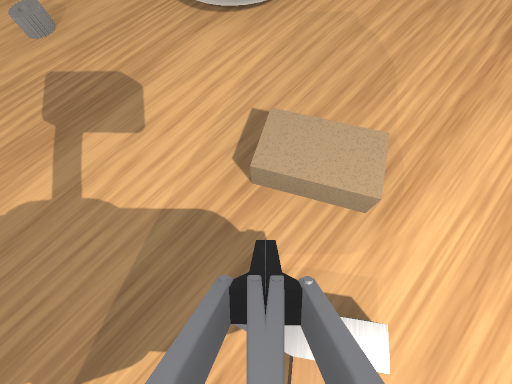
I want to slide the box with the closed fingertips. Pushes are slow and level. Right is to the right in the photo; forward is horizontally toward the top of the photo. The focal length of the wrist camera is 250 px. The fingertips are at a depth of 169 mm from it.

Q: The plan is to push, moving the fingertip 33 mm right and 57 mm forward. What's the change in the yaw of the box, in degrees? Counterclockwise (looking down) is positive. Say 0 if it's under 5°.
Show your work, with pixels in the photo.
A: The push goes from (265, 254) to (307, 178).
In the photo, it goes mostly up.
The center of mass is at (317, 159). Projected to the push's height, it's at (315, 163).
The push's line passes through the center of mass.
Pushing up, through the center of mass, slides it with almost no turn.
Answer: 0
